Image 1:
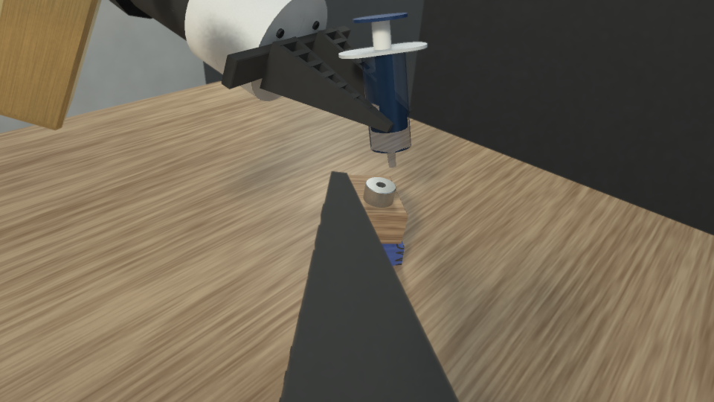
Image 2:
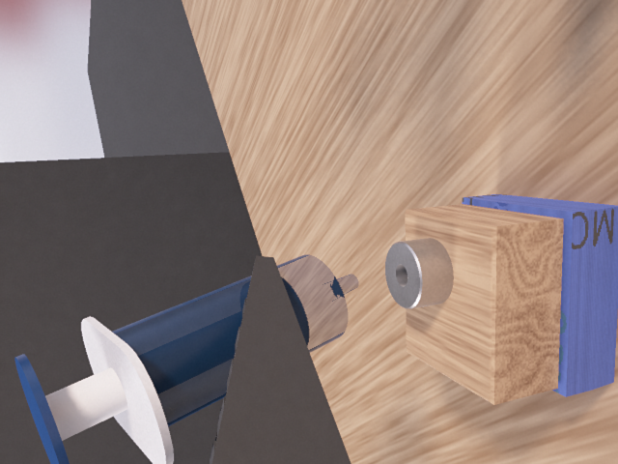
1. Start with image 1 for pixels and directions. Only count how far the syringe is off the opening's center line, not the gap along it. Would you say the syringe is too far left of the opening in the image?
No

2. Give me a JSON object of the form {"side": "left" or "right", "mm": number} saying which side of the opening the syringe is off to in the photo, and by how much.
{"side": "right", "mm": 4}

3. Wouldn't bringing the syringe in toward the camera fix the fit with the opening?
Yes

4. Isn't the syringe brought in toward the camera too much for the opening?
No

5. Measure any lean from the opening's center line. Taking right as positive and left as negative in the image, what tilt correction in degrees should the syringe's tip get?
-16°

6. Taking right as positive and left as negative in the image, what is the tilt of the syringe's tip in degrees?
16°

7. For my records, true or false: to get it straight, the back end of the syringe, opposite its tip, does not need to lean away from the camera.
True
